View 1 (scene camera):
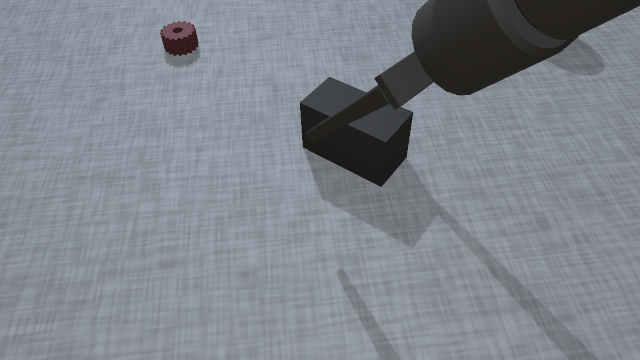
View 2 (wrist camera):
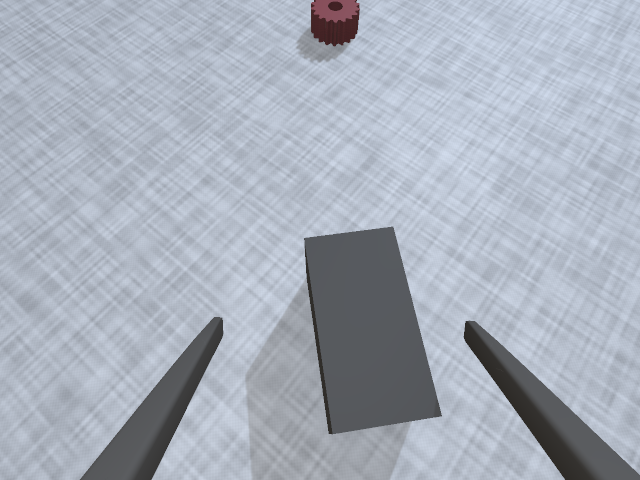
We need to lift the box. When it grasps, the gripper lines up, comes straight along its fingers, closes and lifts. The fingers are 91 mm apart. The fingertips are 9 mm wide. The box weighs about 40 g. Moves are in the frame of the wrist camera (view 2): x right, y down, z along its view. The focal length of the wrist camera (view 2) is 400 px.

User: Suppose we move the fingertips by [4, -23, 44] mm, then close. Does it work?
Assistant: Yes.

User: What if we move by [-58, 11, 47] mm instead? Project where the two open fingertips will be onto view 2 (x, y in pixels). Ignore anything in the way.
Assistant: [129, 328] and [313, 330]

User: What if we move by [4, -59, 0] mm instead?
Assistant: [234, 170] and [475, 173]
